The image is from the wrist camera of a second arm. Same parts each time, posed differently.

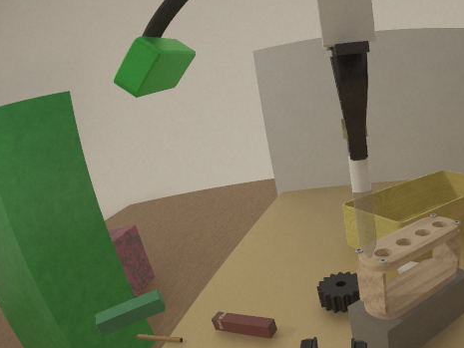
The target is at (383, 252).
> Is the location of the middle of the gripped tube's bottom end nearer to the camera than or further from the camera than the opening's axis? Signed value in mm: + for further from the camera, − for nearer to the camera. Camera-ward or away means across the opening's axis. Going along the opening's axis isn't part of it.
-10.8
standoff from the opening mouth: 2.5 mm

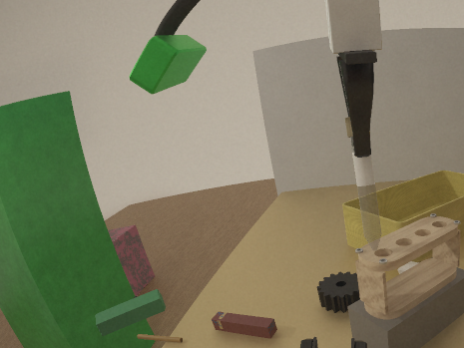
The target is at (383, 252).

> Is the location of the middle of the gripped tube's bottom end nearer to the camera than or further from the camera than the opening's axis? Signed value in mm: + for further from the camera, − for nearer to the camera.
0.3
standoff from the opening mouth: 2.7 mm
